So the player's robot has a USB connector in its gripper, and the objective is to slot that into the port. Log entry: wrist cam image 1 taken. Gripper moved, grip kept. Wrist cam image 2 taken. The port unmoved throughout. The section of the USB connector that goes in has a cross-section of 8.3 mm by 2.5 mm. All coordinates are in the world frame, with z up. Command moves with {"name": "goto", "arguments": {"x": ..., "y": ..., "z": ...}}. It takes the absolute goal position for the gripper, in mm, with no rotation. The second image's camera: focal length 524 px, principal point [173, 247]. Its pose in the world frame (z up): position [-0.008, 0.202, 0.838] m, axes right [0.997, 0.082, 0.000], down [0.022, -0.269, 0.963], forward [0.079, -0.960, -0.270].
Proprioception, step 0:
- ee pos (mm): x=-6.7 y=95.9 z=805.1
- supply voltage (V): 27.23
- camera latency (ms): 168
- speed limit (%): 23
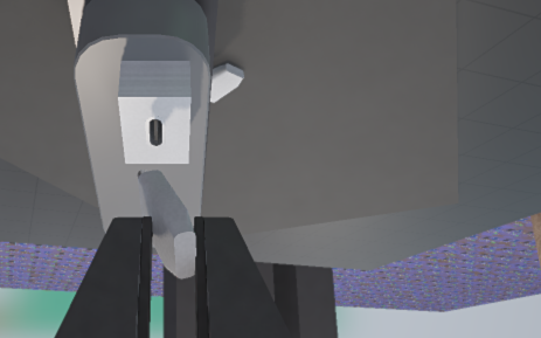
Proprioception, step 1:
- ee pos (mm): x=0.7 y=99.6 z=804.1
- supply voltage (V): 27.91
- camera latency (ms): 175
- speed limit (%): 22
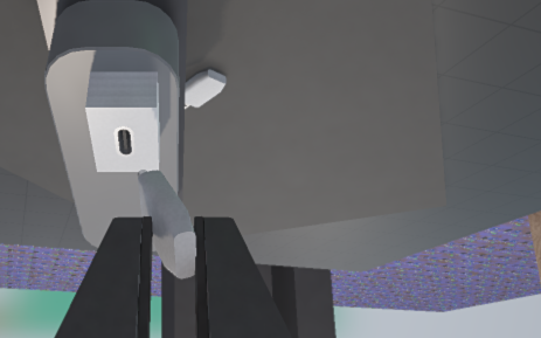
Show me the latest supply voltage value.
27.91 V
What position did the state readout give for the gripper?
x=0.7 y=99.6 z=804.1
